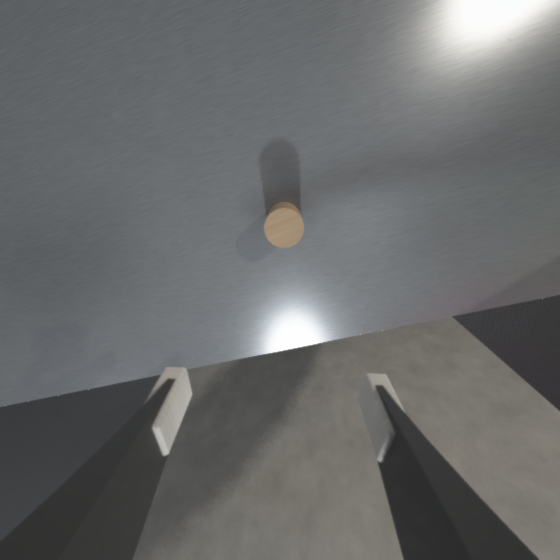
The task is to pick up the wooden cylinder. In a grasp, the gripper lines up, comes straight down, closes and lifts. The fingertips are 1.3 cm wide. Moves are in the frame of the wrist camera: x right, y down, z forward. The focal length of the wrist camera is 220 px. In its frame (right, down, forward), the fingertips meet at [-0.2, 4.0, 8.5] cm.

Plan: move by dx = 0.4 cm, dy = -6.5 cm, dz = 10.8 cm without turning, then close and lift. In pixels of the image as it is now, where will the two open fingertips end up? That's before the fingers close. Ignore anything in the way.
[244, 250] and [320, 253]

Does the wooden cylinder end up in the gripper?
No
